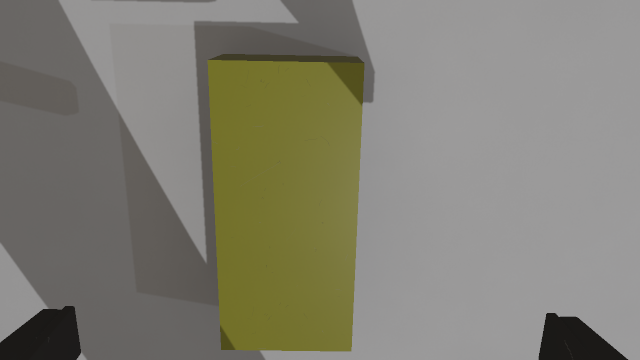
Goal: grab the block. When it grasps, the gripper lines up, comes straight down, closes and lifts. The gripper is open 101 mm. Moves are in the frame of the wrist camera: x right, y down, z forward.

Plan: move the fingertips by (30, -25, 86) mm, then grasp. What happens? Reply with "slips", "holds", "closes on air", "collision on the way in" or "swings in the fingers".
collision on the way in

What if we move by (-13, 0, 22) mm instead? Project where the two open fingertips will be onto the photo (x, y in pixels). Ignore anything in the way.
(68, 304) and (454, 310)
